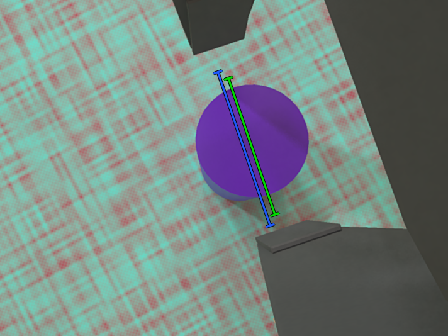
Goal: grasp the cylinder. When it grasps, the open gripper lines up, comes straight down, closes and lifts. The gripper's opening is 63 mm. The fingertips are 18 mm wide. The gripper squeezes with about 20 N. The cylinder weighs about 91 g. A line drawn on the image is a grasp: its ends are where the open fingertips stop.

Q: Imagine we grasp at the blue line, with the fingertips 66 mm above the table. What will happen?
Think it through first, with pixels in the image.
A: Open fingertips: (217, 72) and (270, 225)
Way in: clear.
The fingers overlap it by 4 mm from their tips.
Width at the pads: 42 mm
Once gripped, the pads press on it head-on.
Weight: about 91 g
Center of mass: (244, 153), 3 mm horizontally from the middle of where it's gripped
The pads can hold that.
Answer: It's held firmly, and lifts cleanly.
